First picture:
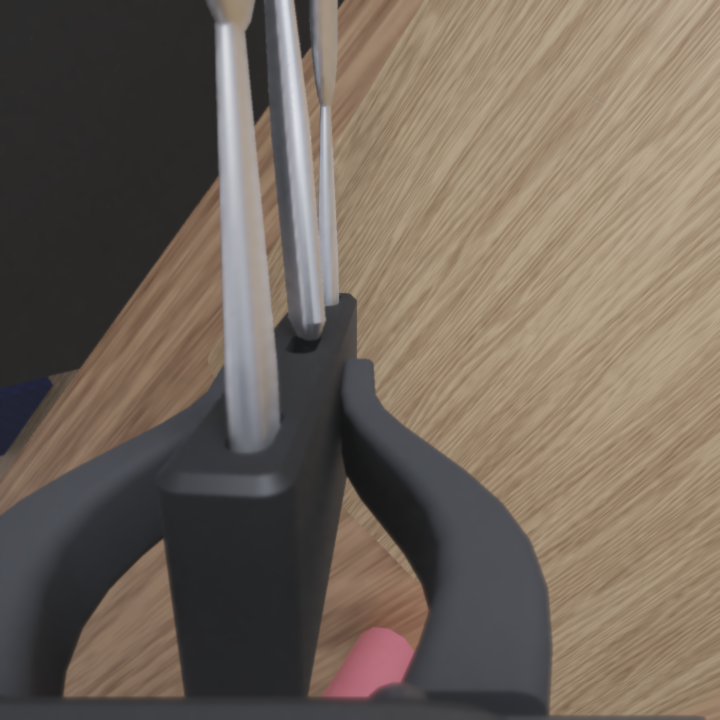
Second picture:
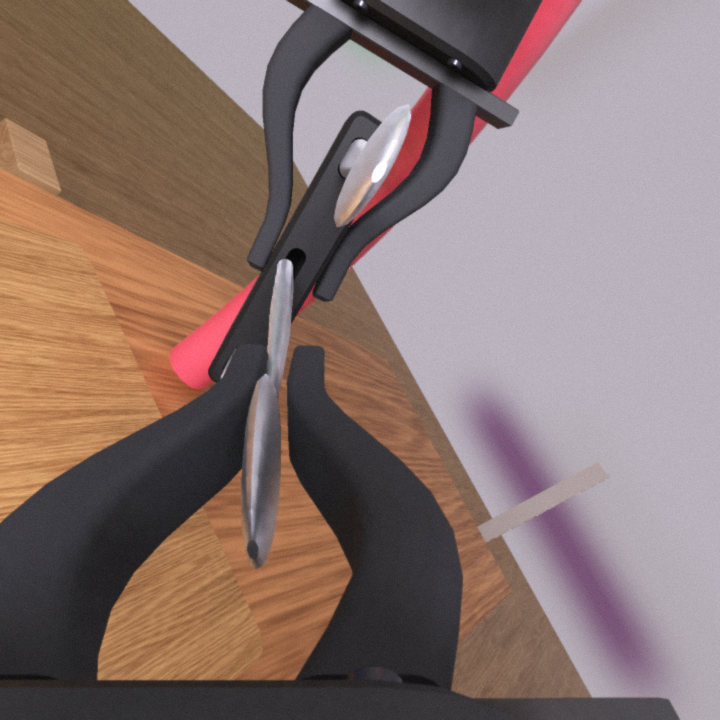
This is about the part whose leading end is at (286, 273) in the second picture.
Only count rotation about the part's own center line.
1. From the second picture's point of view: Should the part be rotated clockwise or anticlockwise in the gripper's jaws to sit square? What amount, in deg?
1 degree clockwise
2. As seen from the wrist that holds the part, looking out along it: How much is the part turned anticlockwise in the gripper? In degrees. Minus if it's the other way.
1
